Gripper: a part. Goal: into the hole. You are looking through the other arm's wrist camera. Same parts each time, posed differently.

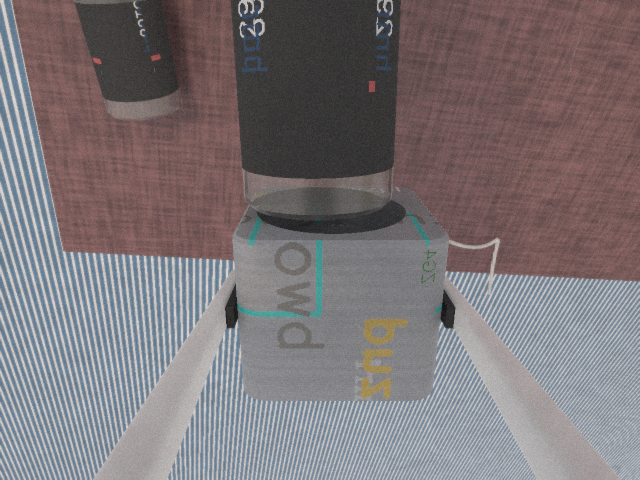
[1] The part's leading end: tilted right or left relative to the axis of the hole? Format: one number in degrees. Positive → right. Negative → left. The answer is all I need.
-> 1
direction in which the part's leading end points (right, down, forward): [0.01, 0.94, 0.33]

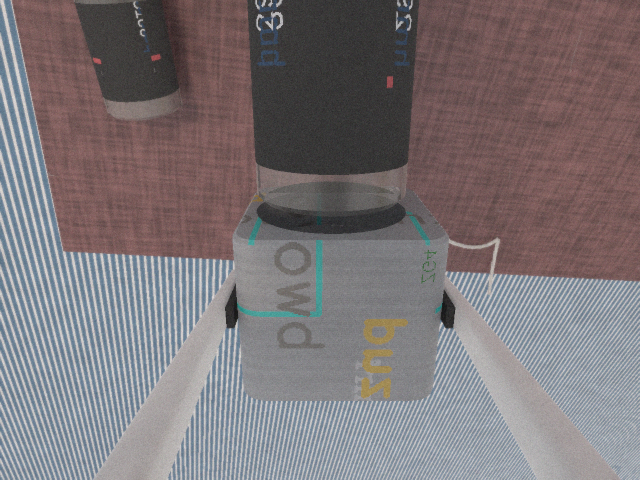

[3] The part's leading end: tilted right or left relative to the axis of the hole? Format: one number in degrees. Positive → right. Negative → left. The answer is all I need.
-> 0

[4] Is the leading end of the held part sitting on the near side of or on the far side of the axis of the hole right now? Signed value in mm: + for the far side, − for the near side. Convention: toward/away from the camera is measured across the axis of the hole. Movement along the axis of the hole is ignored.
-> 0.0
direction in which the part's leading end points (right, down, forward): [0.00, 0.94, 0.35]

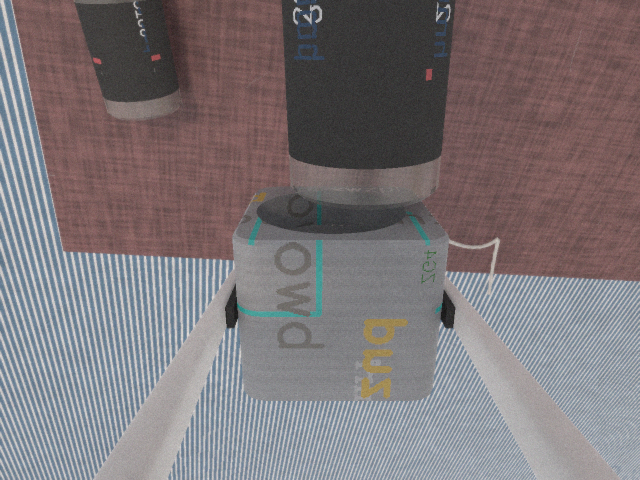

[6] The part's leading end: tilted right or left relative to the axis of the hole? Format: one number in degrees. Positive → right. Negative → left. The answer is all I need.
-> 1

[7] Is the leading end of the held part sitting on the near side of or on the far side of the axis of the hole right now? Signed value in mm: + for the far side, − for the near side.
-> 2.1
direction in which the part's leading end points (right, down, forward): [0.02, 0.91, 0.40]

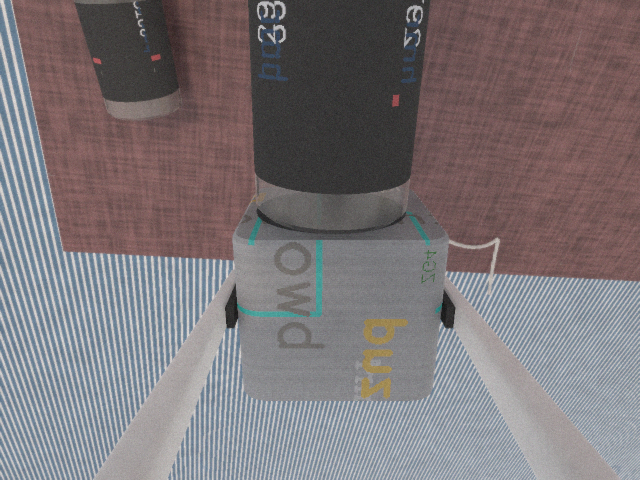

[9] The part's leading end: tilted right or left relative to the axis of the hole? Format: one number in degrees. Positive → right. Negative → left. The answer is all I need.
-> -1

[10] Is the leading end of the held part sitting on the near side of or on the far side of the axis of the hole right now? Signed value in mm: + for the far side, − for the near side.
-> -3.4
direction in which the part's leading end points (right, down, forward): [-0.02, 0.91, 0.42]

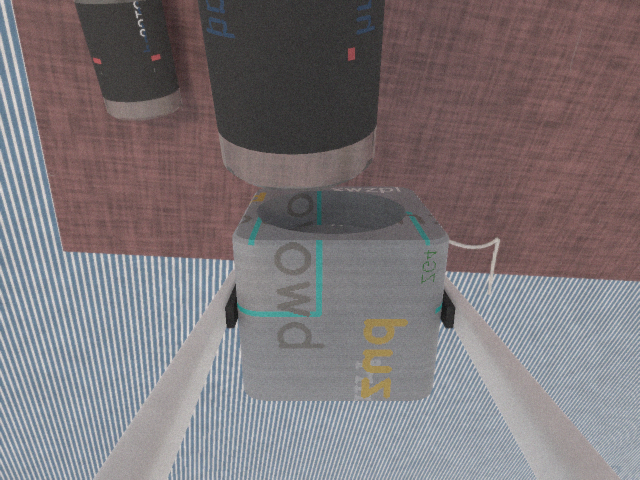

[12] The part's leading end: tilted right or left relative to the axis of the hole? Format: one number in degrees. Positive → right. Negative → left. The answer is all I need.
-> 1

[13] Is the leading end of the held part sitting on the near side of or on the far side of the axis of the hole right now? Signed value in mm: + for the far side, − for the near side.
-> 0.8
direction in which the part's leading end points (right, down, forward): [0.01, 0.80, 0.59]

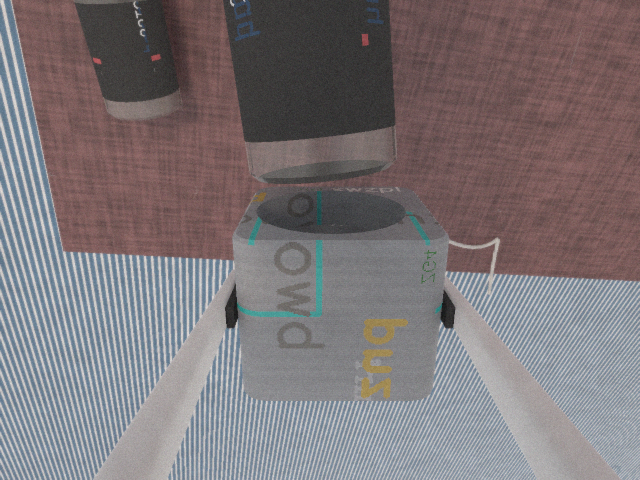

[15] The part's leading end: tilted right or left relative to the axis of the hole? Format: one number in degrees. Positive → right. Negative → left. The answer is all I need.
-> 6

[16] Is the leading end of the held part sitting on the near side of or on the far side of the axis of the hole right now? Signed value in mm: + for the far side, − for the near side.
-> 2.6
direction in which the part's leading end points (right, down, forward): [0.11, 0.95, 0.30]

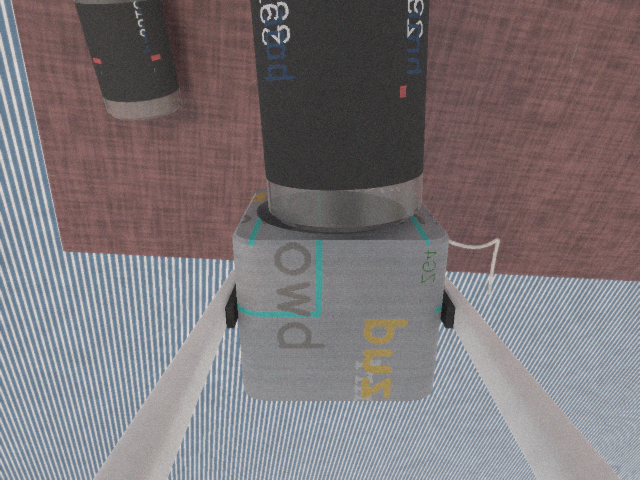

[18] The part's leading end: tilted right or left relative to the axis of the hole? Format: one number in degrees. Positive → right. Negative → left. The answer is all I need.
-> 3

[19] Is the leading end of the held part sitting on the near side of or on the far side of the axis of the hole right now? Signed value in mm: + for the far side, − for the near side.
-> -4.9
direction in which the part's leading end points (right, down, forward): [0.05, 0.93, 0.35]

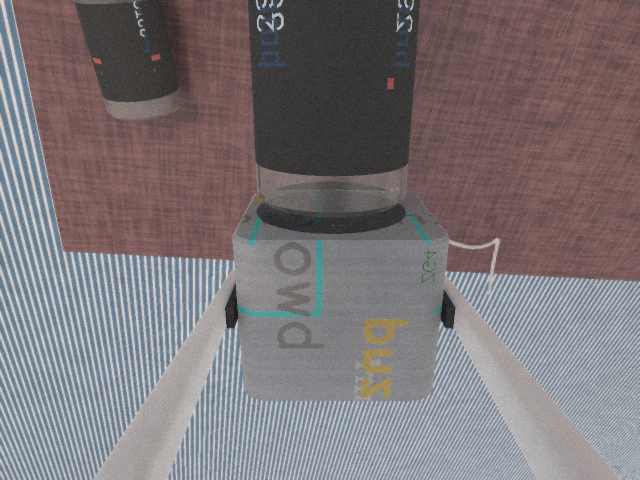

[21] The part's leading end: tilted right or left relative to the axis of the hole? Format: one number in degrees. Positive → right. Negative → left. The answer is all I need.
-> 0

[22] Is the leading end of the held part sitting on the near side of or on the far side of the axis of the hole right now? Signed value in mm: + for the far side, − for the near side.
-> -0.1
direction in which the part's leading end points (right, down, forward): [0.00, 0.93, 0.36]
